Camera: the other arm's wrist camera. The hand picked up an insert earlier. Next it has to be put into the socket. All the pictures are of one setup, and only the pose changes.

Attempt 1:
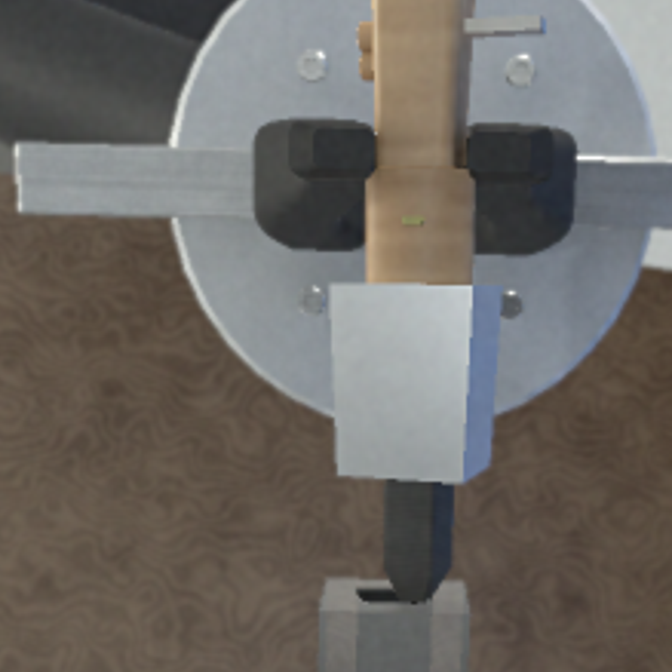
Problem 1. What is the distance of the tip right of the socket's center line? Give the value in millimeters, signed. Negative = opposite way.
1.9

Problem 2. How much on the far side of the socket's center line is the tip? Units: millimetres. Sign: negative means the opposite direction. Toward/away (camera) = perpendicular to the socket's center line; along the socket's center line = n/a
-2.4

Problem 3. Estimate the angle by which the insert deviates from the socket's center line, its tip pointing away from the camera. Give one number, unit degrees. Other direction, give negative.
0.0

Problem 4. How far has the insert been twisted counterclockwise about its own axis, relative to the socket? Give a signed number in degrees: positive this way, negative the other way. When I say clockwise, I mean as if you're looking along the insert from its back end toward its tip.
-17.3

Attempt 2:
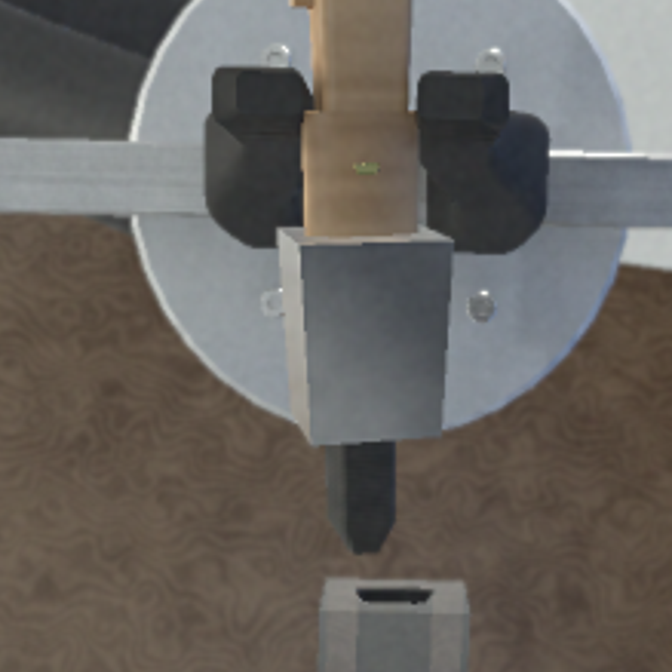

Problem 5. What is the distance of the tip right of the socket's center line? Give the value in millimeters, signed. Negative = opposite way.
-3.1

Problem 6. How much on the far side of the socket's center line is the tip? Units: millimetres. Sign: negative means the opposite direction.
-1.8

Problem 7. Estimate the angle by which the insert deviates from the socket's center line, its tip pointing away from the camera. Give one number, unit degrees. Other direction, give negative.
9.6

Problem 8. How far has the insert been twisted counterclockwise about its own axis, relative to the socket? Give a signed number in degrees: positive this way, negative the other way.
14.8

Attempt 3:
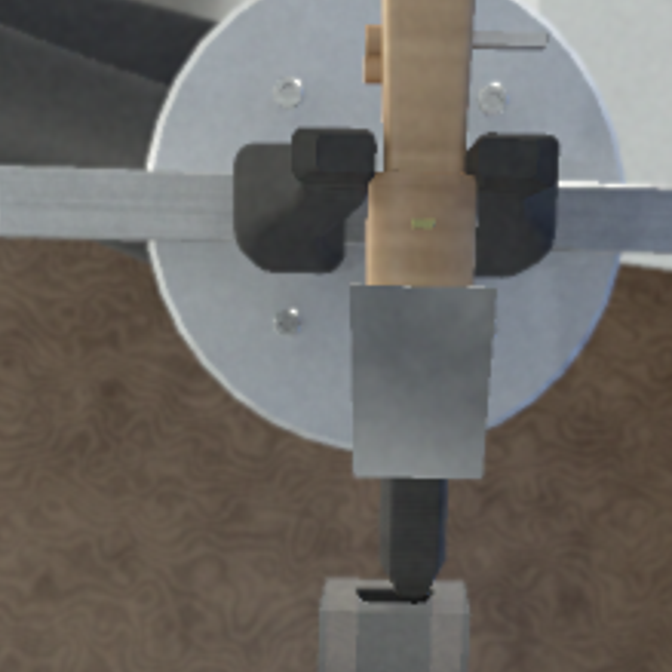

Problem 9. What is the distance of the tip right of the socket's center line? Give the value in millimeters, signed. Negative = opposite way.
1.7

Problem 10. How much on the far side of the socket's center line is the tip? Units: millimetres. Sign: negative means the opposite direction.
-0.1

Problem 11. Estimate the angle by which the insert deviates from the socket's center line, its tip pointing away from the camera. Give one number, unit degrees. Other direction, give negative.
0.0

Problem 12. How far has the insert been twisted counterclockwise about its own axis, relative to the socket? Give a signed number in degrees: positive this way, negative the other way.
1.9
